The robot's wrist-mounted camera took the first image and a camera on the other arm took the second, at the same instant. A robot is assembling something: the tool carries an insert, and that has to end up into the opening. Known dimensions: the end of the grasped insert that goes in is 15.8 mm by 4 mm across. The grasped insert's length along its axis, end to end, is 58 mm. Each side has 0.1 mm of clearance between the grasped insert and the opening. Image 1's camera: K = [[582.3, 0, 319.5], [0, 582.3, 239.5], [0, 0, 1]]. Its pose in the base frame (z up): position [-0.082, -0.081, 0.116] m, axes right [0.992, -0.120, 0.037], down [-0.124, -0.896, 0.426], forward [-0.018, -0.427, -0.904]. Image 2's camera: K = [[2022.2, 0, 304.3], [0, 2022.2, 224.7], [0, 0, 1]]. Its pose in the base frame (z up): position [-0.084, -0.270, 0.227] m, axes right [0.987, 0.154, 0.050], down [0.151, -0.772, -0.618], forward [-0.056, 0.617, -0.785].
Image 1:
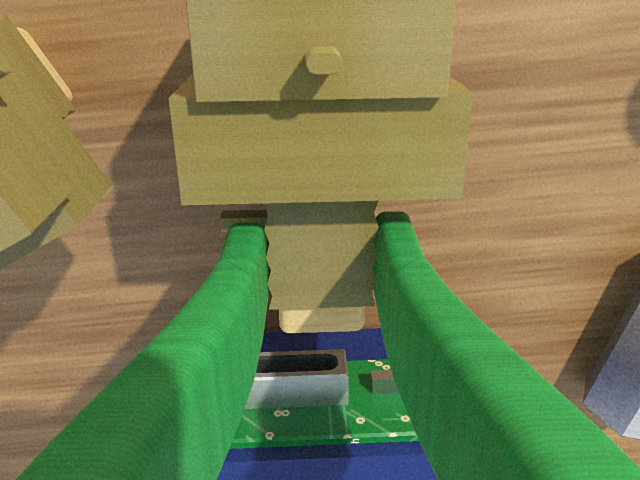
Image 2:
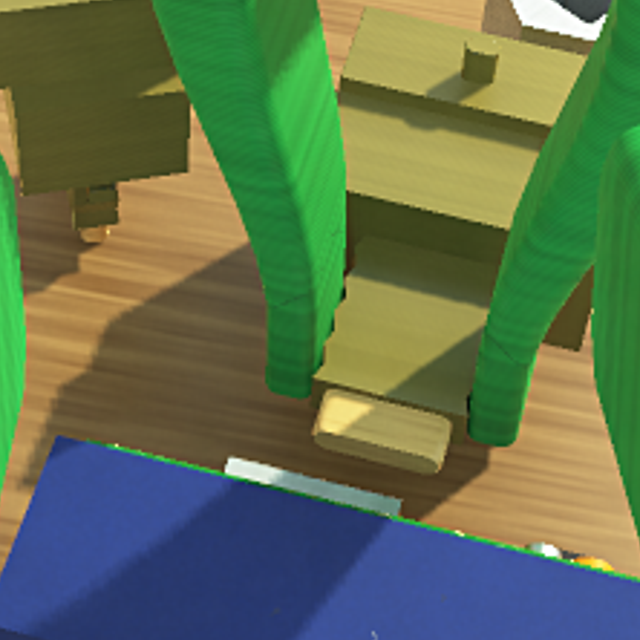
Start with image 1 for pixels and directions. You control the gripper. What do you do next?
Move the insert 6 mm left. Then guide it straight in.
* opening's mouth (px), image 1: (293, 363)
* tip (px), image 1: (321, 326)
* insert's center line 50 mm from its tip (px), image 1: (318, 45)
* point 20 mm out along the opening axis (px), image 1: (289, 271)
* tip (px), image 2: (375, 452)
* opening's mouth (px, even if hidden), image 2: (313, 495)
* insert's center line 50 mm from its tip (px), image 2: (465, 144)
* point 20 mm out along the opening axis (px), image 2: (354, 358)
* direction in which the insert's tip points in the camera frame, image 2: [-0.26, 0.75, -0.61]
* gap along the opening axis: 8 mm
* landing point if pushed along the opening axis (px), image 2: (360, 509)
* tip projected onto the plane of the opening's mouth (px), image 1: (322, 360)

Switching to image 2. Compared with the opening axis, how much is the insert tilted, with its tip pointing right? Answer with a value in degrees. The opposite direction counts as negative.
-0.4

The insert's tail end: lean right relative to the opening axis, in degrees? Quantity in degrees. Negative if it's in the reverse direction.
0.4
